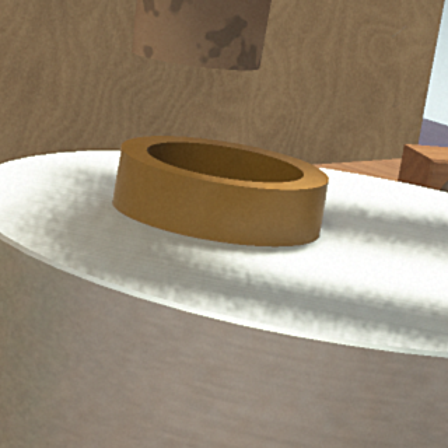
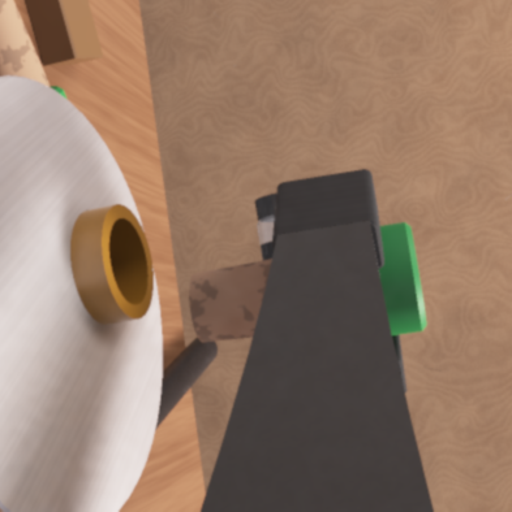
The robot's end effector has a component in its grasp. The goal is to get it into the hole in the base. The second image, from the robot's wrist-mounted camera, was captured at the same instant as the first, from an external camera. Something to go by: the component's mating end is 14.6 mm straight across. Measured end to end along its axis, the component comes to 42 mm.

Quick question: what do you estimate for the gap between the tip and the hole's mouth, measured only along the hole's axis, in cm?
0.67
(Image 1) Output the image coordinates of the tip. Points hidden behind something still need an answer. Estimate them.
[195, 59]
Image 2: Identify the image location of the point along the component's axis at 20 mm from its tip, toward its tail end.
[302, 292]
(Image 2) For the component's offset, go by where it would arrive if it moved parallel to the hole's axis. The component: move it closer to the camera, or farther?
Closer
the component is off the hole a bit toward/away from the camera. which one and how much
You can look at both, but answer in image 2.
away, 12.9 mm
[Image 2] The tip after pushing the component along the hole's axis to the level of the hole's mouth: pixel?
[166, 313]
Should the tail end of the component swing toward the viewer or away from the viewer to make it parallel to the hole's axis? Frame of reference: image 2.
Toward
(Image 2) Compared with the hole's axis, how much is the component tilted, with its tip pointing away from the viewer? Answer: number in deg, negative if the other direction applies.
-3
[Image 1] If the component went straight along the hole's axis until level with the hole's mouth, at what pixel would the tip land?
[185, 123]
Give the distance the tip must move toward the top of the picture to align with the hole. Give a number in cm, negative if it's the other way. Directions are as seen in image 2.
1.07
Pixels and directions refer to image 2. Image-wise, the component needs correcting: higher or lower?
Higher
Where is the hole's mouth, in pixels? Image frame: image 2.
[129, 261]
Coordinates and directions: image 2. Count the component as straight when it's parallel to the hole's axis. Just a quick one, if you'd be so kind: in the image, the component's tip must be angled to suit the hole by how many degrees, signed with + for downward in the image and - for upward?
+2°
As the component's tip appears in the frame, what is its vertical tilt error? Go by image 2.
Tip tilted up
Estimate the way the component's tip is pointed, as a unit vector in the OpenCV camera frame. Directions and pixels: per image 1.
[-0.13, 0.97, 0.22]
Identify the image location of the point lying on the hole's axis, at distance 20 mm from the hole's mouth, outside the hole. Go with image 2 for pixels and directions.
[237, 239]
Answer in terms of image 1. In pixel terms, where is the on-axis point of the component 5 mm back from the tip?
[202, 10]
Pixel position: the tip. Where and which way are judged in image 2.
[199, 307]
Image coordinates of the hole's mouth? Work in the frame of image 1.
[225, 161]
